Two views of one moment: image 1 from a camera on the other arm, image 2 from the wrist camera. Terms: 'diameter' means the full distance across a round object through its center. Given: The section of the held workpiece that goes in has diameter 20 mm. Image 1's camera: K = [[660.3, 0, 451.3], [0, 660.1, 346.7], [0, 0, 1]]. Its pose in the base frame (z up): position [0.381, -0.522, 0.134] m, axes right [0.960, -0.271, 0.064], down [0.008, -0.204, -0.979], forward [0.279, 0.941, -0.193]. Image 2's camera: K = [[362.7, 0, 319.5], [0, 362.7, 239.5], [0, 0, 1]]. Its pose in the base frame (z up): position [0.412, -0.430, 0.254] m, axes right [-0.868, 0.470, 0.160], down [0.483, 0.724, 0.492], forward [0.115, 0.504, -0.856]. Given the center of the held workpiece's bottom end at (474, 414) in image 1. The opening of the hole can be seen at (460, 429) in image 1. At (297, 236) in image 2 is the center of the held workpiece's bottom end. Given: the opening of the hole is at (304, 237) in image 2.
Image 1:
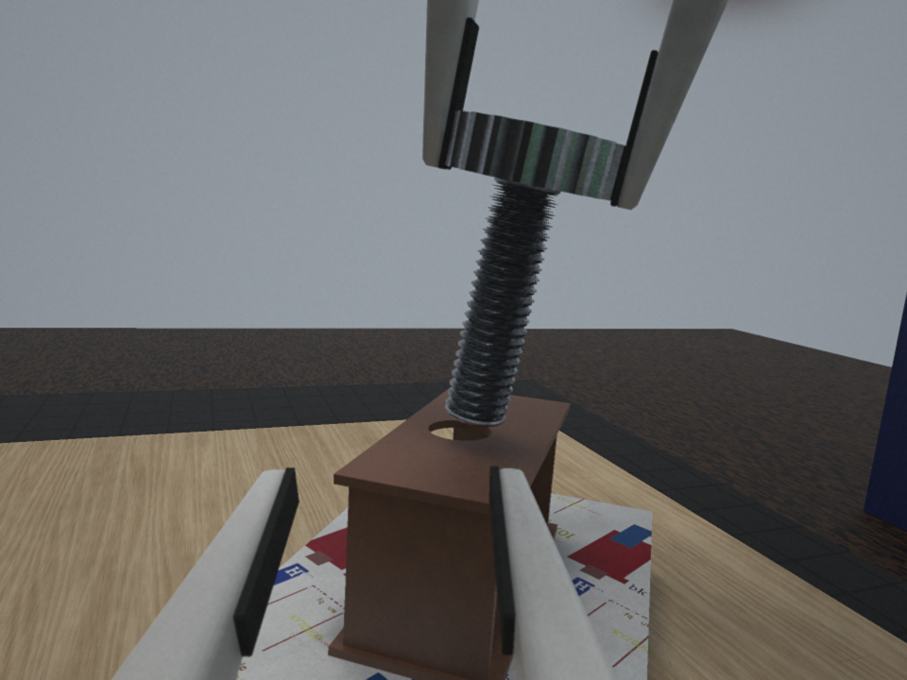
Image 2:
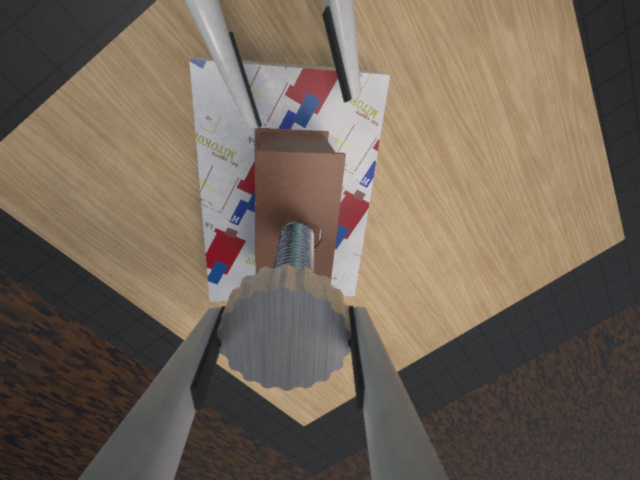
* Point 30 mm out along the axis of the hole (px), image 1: (466, 339)
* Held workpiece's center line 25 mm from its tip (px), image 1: (491, 339)
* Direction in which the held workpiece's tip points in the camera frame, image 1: [-0.20, 0.94, 0.28]
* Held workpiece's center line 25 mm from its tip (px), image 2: (294, 257)
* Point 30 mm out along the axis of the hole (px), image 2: (311, 265)
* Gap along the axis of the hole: 7 mm
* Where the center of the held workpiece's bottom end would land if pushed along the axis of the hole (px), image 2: (295, 230)
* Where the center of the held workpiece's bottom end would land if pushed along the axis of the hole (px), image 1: (472, 437)
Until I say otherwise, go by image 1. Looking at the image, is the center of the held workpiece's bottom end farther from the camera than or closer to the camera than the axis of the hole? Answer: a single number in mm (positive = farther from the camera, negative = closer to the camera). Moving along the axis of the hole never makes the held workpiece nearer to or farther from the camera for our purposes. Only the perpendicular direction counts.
-6
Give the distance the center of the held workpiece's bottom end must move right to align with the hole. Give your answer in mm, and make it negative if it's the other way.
-4
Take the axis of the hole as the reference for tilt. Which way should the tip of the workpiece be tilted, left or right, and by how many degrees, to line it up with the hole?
Right, 8 degrees
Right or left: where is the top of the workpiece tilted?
right
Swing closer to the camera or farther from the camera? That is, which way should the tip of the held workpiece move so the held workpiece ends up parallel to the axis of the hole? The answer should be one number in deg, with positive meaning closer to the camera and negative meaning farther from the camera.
+5
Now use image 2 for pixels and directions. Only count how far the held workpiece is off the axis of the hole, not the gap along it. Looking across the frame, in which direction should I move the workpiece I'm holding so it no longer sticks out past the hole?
To the right.
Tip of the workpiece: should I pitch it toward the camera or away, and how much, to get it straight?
Toward, 5°
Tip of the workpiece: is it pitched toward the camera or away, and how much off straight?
Away, 5°
